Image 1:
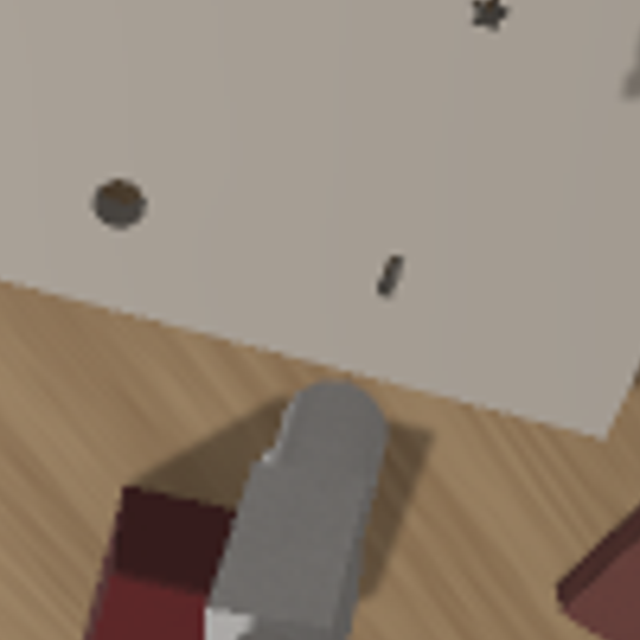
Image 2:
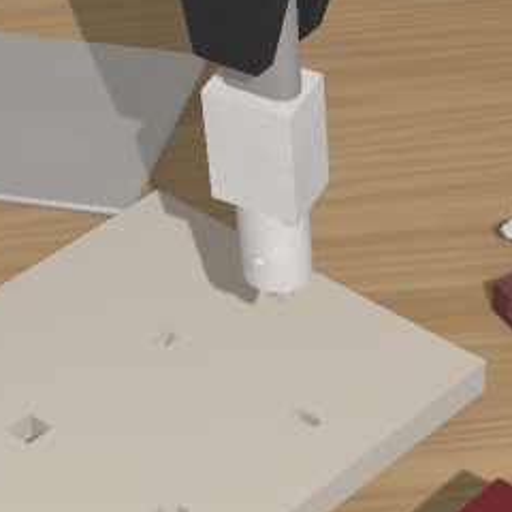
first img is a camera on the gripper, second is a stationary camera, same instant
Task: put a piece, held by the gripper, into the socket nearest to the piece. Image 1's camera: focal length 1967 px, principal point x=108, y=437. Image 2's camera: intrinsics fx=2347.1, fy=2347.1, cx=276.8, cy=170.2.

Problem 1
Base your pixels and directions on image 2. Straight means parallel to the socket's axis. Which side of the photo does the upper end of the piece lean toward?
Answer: The left.
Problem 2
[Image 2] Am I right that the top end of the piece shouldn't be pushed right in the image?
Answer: No
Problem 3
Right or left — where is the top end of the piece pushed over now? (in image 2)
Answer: It is pushed over to the left.
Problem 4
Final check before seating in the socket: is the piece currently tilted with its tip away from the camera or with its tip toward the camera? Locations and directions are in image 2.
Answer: It is tilted with its tip 9° away from the camera.
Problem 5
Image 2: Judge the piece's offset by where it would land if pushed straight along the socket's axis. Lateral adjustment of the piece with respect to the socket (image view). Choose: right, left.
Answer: Right
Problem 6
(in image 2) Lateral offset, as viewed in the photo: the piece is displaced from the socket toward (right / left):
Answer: Left
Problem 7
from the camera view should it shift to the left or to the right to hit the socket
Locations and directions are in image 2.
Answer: to the right
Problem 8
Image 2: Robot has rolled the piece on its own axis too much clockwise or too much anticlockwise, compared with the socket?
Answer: anticlockwise
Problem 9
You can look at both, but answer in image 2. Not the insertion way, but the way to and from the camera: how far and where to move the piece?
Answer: 3.3 mm farther from the camera
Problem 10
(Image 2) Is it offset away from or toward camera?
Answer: Toward
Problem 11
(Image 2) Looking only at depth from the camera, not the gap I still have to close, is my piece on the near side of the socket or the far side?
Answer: It's on the near side.
